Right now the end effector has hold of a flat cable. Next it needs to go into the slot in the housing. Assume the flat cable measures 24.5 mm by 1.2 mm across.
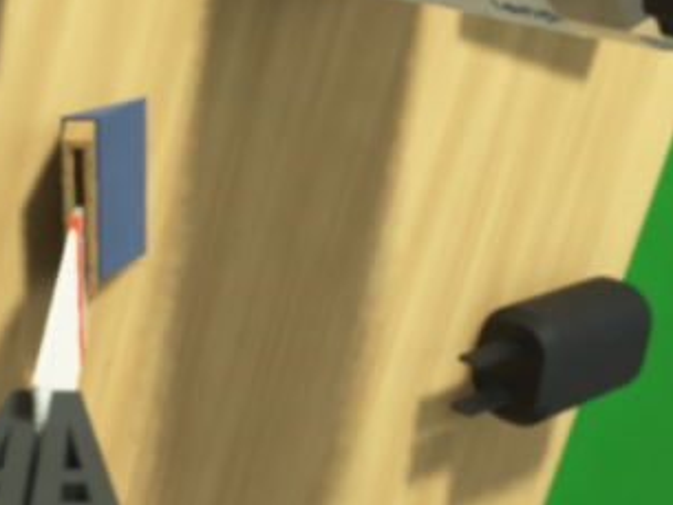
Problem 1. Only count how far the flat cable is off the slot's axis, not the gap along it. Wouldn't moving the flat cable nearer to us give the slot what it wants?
Yes
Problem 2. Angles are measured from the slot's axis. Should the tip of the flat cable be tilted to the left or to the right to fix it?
The tip should be tilted to the left.
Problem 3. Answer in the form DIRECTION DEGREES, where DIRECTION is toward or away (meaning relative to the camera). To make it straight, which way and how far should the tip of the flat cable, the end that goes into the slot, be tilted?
away 2
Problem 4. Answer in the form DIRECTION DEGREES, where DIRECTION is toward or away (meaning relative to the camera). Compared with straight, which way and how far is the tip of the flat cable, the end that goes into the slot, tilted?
toward 2
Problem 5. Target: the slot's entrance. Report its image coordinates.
x=79, y=222
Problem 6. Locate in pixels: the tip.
x=80, y=275
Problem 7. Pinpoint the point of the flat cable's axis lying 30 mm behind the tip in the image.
x=63, y=359
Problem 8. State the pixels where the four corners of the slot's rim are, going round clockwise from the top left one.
x=71, y=149, x=82, y=149, x=85, y=291, x=75, y=291
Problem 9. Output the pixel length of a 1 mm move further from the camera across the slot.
5.6
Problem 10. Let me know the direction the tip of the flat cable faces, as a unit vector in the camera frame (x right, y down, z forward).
[0.05, -0.49, 0.87]
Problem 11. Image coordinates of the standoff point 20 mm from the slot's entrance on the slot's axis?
x=73, y=268
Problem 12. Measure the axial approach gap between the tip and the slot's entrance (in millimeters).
1.7 mm
